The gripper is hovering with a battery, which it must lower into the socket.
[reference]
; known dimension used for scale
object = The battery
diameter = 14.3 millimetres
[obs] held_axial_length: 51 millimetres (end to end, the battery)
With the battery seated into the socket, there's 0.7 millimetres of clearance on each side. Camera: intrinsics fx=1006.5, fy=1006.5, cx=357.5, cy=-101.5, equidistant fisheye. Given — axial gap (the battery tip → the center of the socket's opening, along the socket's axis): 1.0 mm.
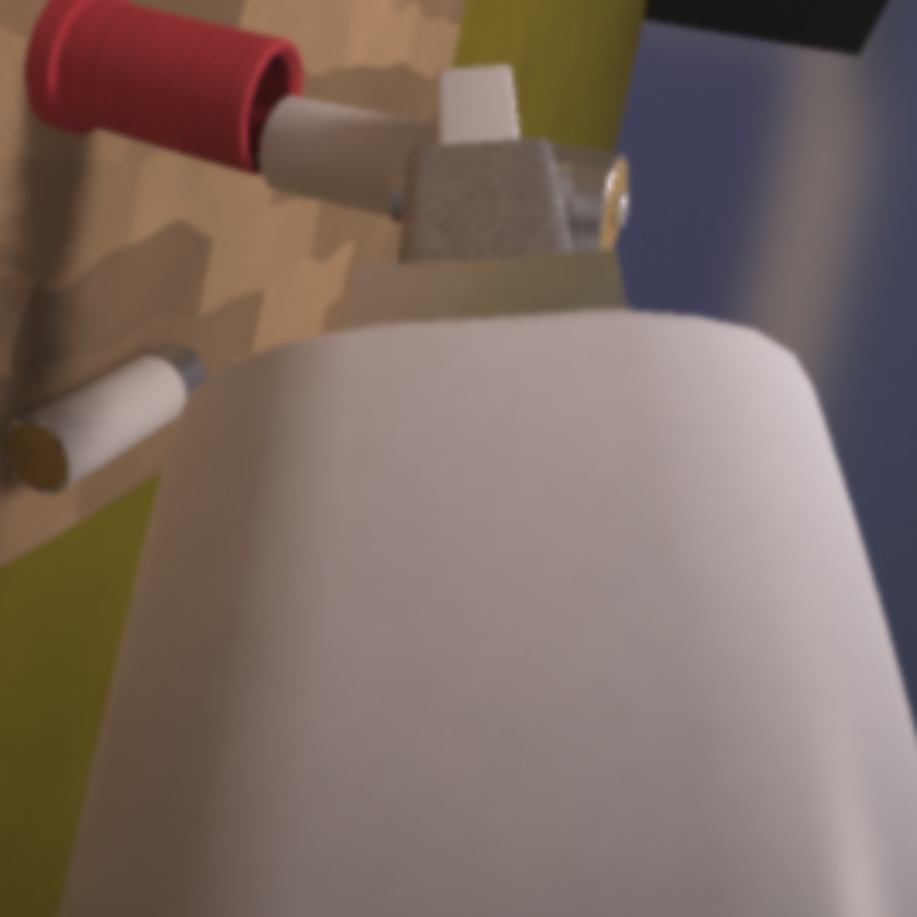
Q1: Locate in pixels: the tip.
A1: (283, 142)

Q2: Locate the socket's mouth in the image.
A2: (275, 108)

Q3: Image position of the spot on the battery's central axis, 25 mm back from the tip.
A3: (439, 176)

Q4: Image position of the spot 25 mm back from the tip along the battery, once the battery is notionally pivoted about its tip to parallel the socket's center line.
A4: (444, 182)

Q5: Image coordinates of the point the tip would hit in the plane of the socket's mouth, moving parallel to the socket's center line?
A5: (277, 141)

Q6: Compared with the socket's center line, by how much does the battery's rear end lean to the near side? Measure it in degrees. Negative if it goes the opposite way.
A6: 7

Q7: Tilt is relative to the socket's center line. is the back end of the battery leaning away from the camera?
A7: no

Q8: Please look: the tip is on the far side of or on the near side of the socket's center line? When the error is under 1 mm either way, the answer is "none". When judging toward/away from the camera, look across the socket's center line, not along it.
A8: Far side

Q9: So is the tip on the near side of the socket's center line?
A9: No

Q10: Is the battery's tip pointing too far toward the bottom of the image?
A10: Yes

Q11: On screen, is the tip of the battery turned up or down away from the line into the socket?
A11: down
